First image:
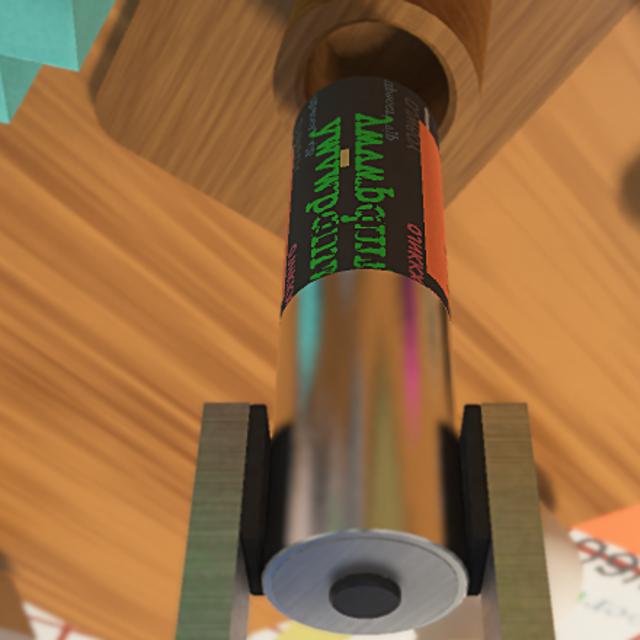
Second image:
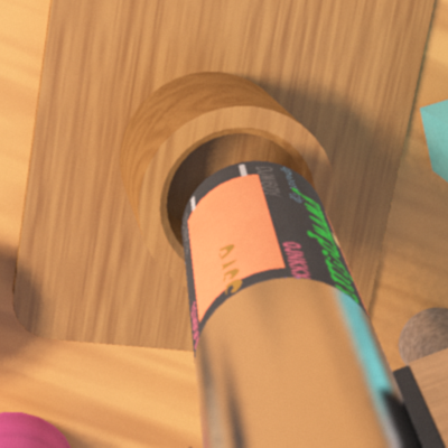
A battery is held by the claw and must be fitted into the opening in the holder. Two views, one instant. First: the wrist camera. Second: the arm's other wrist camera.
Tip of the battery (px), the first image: (365, 141)
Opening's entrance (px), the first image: (375, 98)
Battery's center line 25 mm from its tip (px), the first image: (365, 278)
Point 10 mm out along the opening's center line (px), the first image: (364, 145)
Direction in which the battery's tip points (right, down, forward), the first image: [0.00, -0.82, 0.57]
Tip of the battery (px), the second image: (253, 227)
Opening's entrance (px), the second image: (238, 204)
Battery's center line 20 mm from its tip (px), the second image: (271, 298)
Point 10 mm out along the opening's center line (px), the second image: (254, 228)
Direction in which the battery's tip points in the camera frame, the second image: [0.00, -0.32, 0.95]
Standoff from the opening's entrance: 9.4 mm
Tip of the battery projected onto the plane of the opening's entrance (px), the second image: (238, 204)
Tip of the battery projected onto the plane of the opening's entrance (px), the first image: (375, 98)

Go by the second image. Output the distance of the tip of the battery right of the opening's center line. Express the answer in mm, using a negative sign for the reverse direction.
0.0

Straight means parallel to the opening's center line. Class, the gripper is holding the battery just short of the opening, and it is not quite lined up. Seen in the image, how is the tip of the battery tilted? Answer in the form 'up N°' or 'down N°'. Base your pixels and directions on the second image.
up 4°

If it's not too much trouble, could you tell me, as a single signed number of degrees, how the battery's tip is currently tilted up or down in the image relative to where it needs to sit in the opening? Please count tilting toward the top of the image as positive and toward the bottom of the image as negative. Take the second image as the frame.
+4°
